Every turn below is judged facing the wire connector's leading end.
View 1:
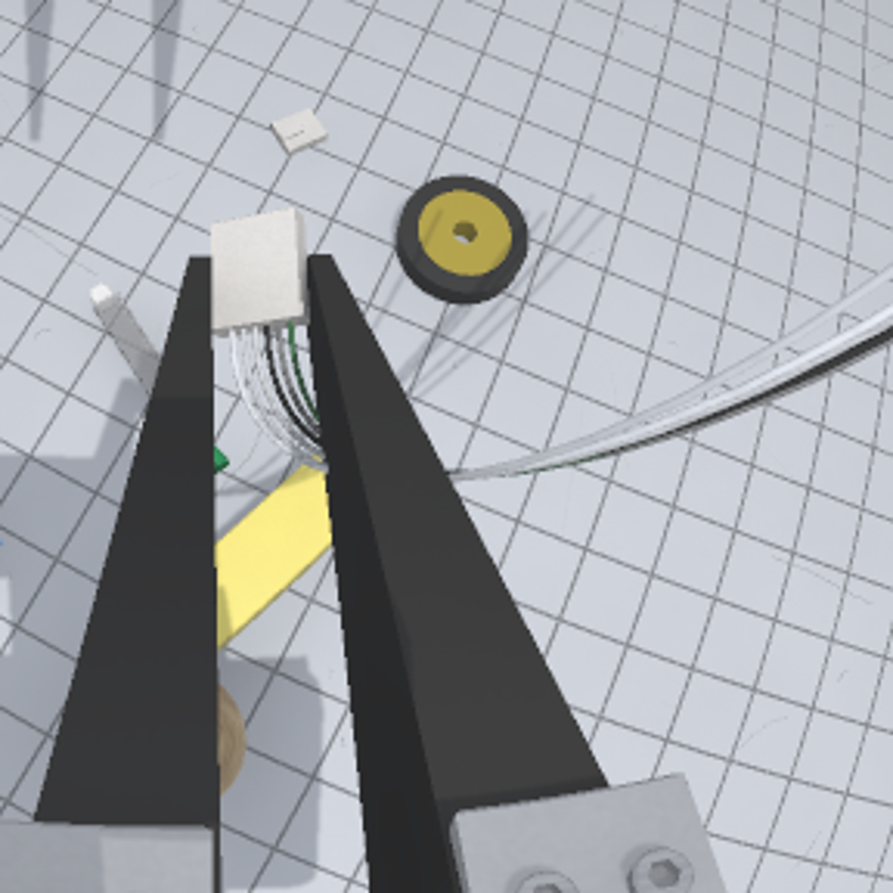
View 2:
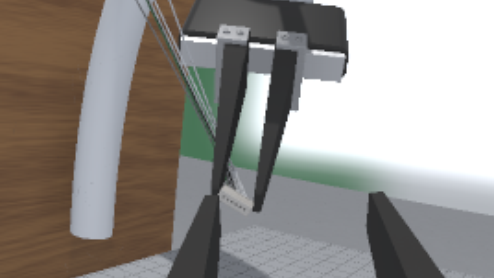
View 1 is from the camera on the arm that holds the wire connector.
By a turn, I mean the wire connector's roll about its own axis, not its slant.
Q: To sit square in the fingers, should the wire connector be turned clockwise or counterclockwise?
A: Counterclockwise
